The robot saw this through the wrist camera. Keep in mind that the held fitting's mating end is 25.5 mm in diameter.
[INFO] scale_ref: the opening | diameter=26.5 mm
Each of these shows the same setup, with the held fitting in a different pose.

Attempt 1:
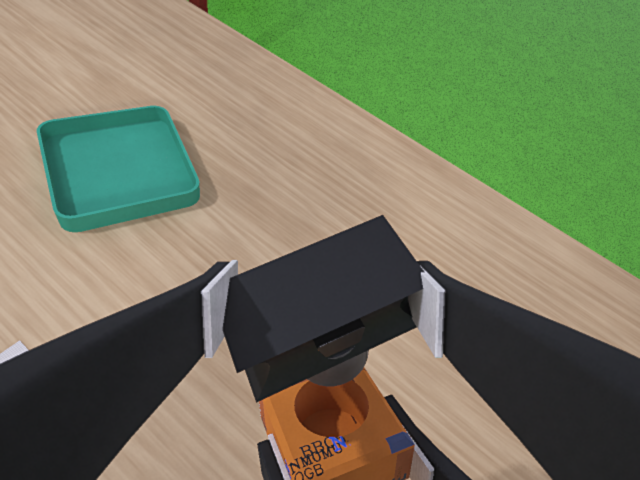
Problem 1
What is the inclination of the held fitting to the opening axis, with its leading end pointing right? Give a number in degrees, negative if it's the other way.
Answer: 5

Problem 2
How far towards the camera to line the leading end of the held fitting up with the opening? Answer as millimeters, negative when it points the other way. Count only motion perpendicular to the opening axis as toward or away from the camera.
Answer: 4.2

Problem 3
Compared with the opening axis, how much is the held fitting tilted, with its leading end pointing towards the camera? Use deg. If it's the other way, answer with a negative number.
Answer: -21

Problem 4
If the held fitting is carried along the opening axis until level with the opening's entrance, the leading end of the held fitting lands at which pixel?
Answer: (330, 394)

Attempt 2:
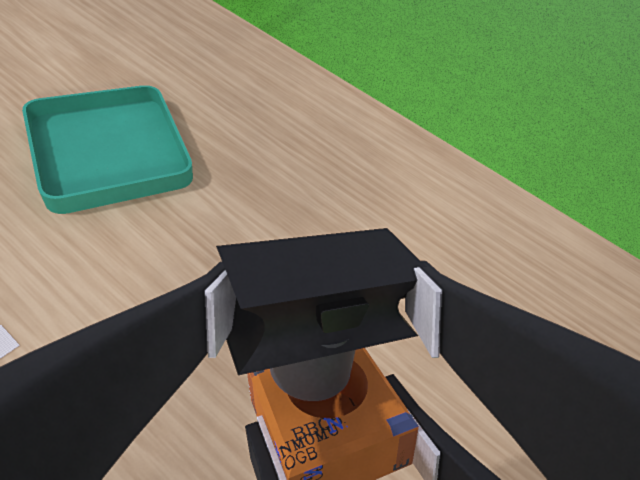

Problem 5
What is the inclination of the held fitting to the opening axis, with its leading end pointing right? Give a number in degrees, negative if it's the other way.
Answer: -7

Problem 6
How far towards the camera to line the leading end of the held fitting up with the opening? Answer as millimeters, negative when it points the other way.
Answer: 0.2

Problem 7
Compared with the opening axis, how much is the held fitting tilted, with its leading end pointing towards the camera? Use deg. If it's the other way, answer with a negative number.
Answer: 1

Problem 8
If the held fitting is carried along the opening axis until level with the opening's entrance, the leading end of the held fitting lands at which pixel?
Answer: (310, 382)
